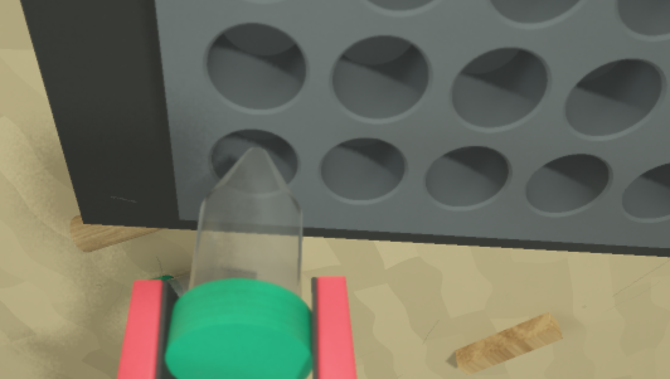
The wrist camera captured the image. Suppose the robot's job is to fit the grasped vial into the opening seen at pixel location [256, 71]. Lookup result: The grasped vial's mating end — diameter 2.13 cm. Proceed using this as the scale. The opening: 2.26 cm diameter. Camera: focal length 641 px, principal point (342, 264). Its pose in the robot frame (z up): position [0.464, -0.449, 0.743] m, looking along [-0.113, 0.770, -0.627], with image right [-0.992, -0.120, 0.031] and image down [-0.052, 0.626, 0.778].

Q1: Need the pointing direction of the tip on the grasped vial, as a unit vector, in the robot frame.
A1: [0.00, 0.00, -1.00]
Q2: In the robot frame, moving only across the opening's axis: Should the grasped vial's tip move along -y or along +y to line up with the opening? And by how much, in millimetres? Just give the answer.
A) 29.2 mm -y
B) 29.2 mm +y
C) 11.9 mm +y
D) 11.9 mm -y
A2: D
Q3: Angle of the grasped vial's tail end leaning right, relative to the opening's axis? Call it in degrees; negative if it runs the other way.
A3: 0
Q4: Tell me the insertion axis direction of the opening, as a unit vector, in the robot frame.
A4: [0.00, 0.00, -1.00]
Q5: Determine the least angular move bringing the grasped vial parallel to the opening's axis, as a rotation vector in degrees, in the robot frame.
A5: [0, 0, 0]
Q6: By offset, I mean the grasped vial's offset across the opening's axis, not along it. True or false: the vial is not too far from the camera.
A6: False
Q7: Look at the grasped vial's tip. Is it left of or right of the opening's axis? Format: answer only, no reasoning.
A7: Right
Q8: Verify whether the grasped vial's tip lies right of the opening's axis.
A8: Yes
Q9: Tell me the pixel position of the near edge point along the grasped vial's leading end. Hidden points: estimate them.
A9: (257, 147)
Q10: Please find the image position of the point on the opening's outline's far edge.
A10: (253, 111)
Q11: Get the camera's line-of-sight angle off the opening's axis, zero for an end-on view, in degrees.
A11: 35 degrees
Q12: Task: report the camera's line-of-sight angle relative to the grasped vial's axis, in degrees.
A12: 42 degrees
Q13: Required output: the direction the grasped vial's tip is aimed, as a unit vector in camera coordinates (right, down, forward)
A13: [-0.03, -0.78, 0.63]
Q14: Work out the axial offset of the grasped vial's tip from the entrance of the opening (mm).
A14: 15.0 mm
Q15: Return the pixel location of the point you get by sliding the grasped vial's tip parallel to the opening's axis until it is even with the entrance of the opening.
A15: (260, 114)
